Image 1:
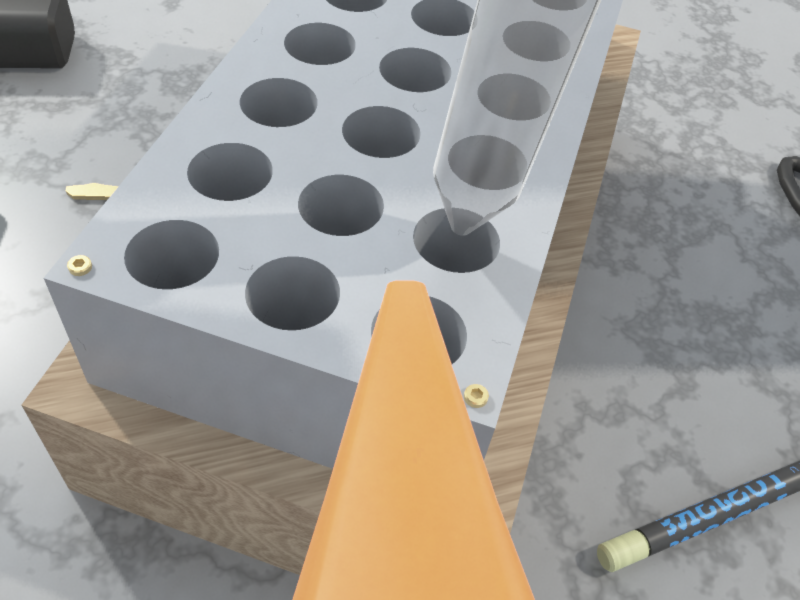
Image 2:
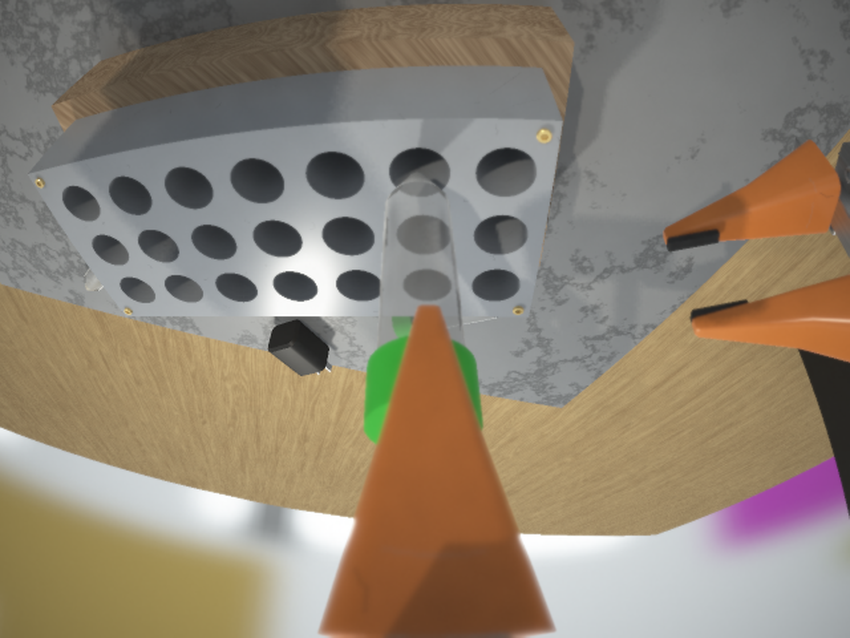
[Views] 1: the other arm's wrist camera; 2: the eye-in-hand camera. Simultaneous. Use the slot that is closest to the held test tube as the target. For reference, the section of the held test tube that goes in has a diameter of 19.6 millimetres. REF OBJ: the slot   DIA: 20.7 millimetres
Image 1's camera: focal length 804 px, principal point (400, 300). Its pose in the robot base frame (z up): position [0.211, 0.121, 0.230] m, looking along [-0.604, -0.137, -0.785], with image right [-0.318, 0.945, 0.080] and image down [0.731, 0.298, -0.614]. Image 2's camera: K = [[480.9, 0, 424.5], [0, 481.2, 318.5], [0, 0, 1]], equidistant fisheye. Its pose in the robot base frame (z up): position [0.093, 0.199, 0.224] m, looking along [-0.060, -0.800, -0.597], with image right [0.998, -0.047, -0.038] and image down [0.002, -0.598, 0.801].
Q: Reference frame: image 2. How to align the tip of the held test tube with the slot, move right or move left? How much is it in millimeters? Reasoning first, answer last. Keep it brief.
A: Leading end at (416, 178), slot at (419, 173)
Gap along the axis ≈ 3.6 mm
Pushed straight in, it lands at (417, 172)
Its miss has a component of 2.2 px left
Scale that way ≈ 2.98 px/mm
Offset = 2.2 / 2.98 = 0.7 mm
Final answer: Right, 0.7 mm
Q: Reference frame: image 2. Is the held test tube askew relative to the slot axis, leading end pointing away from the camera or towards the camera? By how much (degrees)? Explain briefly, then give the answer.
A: If it were straight, the held test tube would be seen about 37° from end-on
It's seen about 31° from end-on
Its rear end leans 37 - 31 = 6° towards the camera, so its leading end points away from the camera
Final answer: Away, 6°
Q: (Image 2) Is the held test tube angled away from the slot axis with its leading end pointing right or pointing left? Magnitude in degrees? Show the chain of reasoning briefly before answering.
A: Leading end at (416, 178)
50 mm back along its center line: (419, 282)
If it were straight, that would be at (407, 294)
The difference has a component of 11.0 px right
At about 3.92 px/mm, that's 11.0 / 3.92 = 2.8 mm
Its rear end leans asin(2.8 / 50) = 3° that way, so its leading end points left
Final answer: Left, 3°
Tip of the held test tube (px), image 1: (461, 227)
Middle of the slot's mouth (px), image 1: (456, 239)
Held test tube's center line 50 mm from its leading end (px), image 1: (518, 58)
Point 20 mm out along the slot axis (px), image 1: (469, 176)
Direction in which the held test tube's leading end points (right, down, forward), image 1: [-0.14, 0.53, 0.83]
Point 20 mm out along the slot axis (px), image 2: (416, 211)
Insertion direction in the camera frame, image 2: [0.04, -0.80, 0.60]
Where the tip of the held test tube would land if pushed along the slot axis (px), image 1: (459, 237)
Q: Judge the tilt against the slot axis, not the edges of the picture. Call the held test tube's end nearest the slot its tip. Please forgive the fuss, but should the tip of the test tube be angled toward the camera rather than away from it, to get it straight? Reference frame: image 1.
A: Yes
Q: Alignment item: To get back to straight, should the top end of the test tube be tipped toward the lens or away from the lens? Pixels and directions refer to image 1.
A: The top end should be tipped 5° away from the lens.
